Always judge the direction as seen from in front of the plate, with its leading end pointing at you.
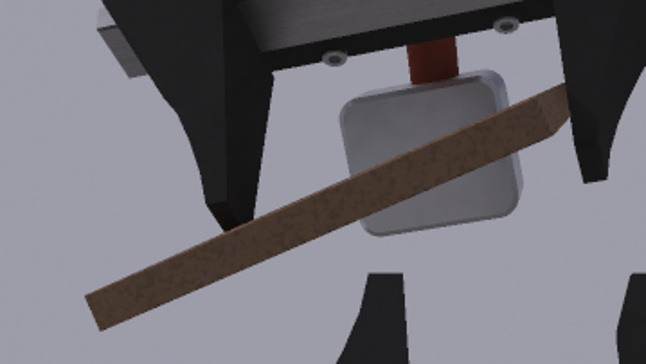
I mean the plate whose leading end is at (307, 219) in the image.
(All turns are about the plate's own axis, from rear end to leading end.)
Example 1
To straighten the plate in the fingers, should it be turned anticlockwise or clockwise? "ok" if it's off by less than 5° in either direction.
clockwise
